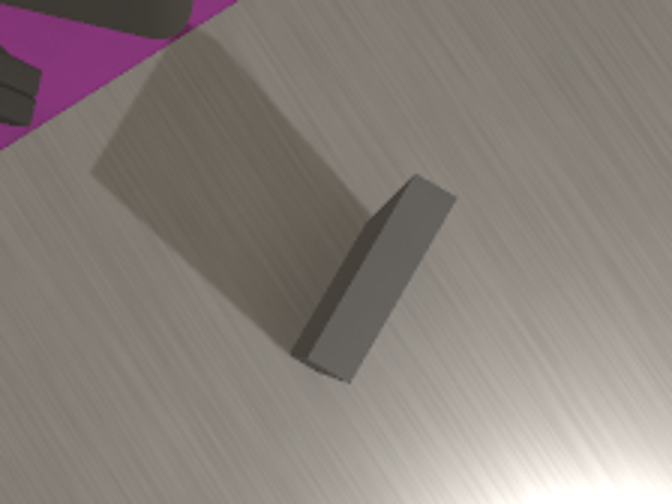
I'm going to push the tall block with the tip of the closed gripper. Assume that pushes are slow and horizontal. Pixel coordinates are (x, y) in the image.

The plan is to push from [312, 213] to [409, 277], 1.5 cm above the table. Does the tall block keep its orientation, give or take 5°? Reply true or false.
false
